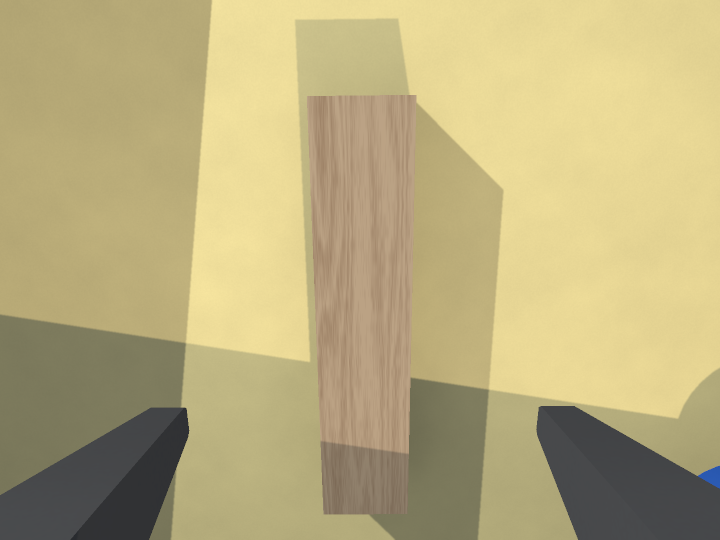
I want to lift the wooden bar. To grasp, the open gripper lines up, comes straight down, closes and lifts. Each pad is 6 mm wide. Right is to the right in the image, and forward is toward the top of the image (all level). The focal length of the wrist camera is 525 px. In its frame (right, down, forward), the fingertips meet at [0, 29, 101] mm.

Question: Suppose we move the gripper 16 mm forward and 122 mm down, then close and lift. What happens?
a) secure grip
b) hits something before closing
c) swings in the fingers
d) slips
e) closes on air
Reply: e
